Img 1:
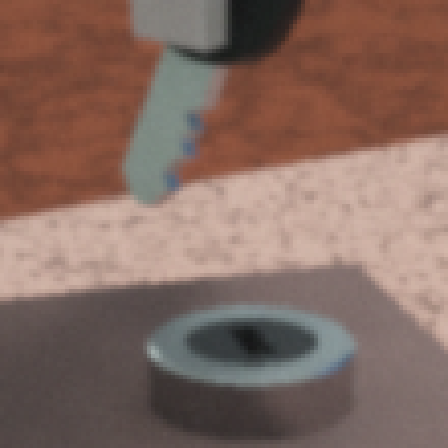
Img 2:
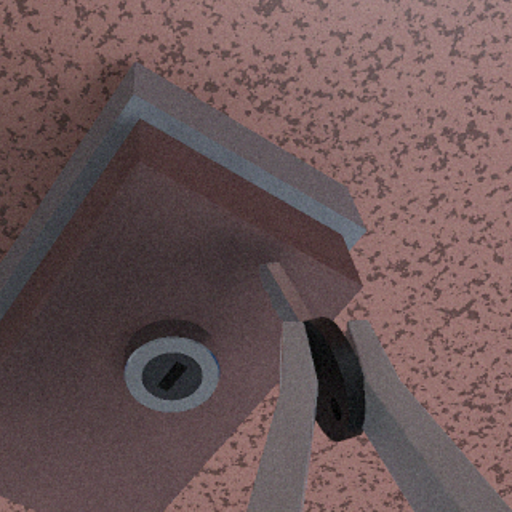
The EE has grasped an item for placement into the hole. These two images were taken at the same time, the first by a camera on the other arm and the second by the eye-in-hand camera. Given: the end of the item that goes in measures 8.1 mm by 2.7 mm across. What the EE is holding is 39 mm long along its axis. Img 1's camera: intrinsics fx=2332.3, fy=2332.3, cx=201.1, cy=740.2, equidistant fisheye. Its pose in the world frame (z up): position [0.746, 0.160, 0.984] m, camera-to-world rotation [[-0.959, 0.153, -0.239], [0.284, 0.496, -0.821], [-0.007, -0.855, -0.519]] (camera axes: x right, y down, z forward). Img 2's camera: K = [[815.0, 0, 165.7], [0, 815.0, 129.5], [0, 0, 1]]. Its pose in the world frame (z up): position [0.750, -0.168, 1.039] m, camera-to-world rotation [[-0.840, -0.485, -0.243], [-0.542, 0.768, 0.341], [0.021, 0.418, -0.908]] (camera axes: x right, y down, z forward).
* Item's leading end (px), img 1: (146, 203)
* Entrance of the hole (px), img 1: (251, 341)
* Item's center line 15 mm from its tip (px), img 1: (186, 87)
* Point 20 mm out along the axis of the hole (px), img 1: (252, 162)
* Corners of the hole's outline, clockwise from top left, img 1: (226, 328), (253, 325), (278, 353), (250, 357)
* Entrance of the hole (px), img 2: (172, 376)
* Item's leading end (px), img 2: (265, 267)
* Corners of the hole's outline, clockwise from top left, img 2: (176, 361), (188, 367), (167, 391), (156, 386)
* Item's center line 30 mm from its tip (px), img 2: (331, 382)
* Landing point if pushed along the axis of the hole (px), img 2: (262, 257)
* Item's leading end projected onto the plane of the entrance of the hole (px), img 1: (146, 234)

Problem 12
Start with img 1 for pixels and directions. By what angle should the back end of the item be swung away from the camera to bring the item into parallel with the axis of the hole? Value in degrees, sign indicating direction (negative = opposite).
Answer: -6

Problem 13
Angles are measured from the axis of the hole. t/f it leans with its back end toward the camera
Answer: false

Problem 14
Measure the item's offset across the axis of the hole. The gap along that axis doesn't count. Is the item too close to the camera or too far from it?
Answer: Too far

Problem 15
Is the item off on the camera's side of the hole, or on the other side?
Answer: the other side

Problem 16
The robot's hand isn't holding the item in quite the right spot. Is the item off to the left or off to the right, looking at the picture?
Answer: It's off to the left.

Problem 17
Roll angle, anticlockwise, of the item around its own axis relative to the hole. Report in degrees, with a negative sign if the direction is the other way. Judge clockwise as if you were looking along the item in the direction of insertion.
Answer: 34

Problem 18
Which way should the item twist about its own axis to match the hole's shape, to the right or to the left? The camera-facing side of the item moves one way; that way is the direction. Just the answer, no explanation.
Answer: Left

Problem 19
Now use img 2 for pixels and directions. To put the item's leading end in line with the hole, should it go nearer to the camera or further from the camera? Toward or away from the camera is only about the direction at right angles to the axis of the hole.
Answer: Further

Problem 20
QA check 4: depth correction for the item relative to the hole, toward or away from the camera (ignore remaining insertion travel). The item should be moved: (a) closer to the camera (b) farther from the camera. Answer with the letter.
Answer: b
